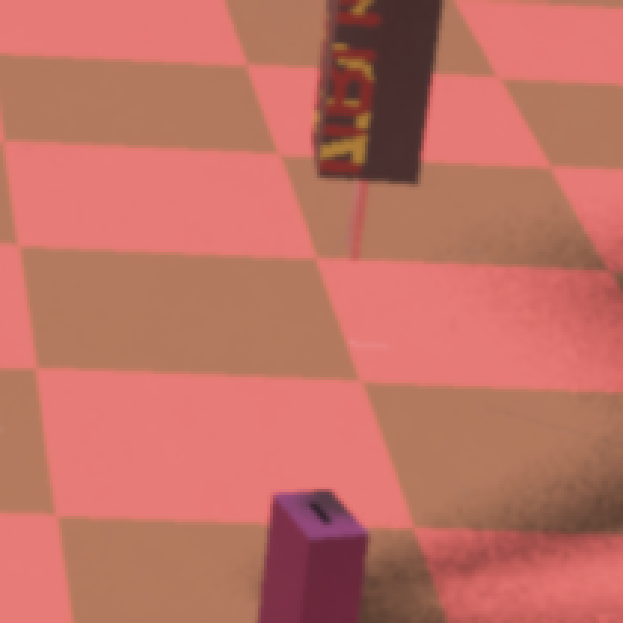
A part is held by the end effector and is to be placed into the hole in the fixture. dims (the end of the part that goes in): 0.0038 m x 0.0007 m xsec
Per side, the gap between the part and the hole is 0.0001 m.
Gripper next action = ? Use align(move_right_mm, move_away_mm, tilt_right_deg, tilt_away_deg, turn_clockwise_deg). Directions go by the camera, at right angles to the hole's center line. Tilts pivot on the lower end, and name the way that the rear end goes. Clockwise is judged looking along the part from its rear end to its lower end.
align(0.0, 0.0, 0, 0, -18)
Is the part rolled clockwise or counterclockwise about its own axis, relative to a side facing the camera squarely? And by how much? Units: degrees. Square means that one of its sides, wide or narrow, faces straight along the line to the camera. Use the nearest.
Unclear from this view: somewhere between 14° clockwise and 16° counterclockwise. I'd look again from closer, or from another side.
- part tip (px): [352, 252]
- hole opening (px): [320, 513]
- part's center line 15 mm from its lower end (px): [375, 68]
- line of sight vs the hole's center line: 64°
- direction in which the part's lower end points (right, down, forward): [-0.07, 0.86, 0.50]
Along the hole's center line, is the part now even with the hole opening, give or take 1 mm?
no
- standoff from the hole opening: 23.0 mm
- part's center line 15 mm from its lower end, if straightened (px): [375, 68]
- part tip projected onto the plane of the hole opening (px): [320, 513]
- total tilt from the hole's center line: 0°
